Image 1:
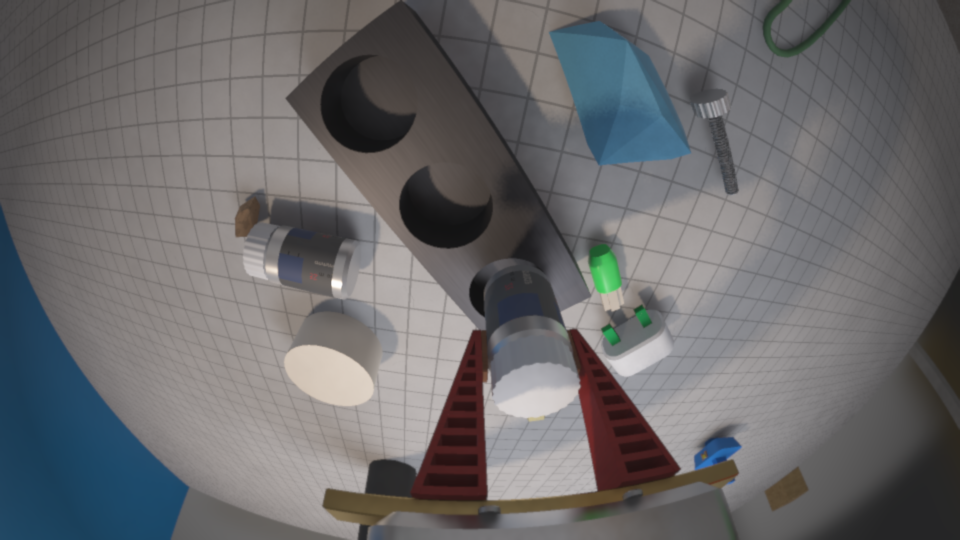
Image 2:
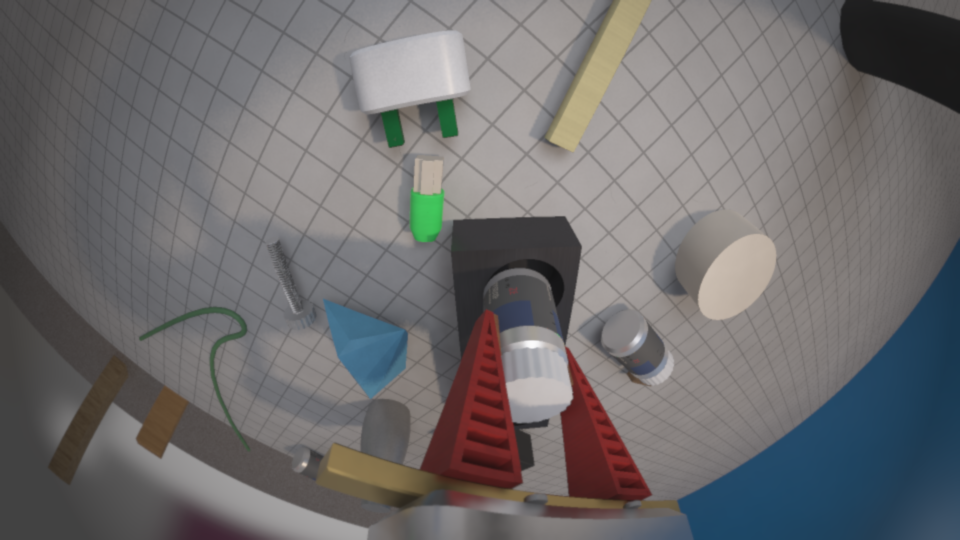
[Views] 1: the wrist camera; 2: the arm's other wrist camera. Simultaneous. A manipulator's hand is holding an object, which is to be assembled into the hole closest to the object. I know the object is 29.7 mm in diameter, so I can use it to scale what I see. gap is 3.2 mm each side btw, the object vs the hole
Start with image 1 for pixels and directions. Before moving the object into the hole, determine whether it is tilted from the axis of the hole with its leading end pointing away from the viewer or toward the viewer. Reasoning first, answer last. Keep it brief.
Leading end at (517, 291)
50 mm back along its center line: (534, 378)
If it were straight, that would be at (531, 383)
The difference has a component of 3.7 px toward the viewer
At about 1.8 px/mm, that's 3.7 / 1.8 = 2.1 mm
Its back end leans asin(2.1 / 50) = 2° that way, so its leading end points away from the viewer
Answer: away

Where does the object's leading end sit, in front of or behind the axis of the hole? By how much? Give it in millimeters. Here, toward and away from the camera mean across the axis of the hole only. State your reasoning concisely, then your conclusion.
Image 1: leading end at (517, 291), hole at (509, 293)
Image 2: leading end at (517, 293), hole at (524, 293)
Let g be the gap along the axis, d the offset away from image 1's camera, and s the offset to the right in image 1
s ≈ 3.6 mm
In image 1 it looks -0.2 mm out along the axis: 0.62 g + 0.79 d - 0.02 s = -0.2
In image 2 it looks -0.8 mm out along the axis: 0.63 g - 0.64 d - 0.45 s = -0.8
Solving: g = 0.6 mm, d = -0.7 mm
Answer: in front, 0.7 mm

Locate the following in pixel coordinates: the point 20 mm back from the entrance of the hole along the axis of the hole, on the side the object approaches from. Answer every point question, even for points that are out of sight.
(513, 323)

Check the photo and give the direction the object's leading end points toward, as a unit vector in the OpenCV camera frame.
[-0.02, -0.52, 0.85]

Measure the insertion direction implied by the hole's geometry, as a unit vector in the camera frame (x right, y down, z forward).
[-0.01, -0.56, 0.83]

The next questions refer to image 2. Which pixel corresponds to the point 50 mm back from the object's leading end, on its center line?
(528, 387)

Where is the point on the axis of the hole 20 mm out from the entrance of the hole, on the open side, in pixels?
(531, 323)

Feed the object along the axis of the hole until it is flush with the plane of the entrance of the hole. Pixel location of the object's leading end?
(516, 292)

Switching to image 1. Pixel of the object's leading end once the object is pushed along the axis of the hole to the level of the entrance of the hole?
(517, 290)
